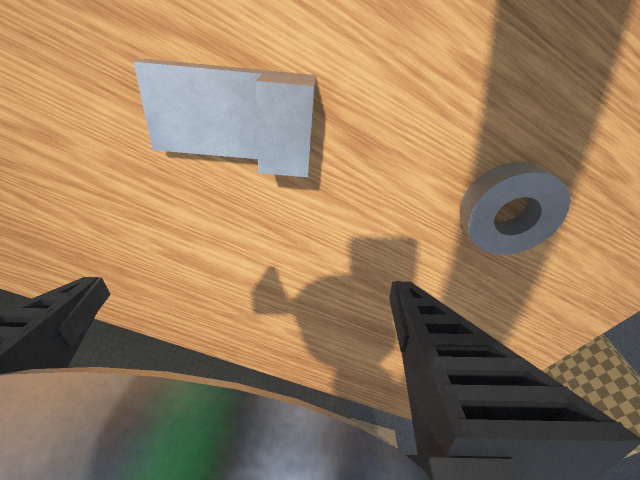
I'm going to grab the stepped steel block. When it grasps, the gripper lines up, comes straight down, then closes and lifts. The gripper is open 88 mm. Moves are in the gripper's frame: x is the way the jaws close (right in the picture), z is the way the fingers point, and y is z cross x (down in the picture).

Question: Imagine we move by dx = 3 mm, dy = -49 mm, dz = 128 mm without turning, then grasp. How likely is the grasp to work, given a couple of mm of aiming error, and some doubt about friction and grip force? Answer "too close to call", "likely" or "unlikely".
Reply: unlikely

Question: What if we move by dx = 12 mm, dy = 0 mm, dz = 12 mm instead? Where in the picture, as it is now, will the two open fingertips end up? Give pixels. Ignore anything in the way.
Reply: [163, 261] and [421, 264]

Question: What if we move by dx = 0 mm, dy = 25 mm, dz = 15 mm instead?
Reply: [151, 307] and [375, 310]
